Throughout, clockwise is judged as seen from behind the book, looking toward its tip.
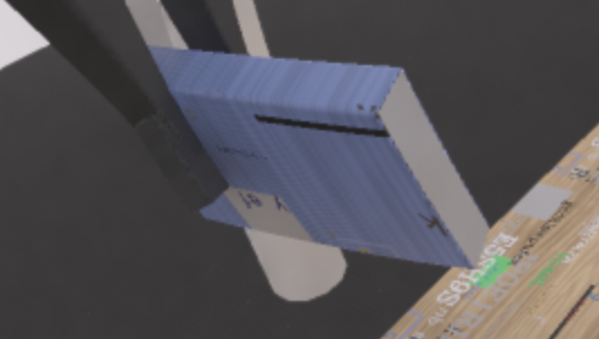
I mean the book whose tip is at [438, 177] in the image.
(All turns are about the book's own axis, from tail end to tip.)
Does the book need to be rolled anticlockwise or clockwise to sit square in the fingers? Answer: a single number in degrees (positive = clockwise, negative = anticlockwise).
-18
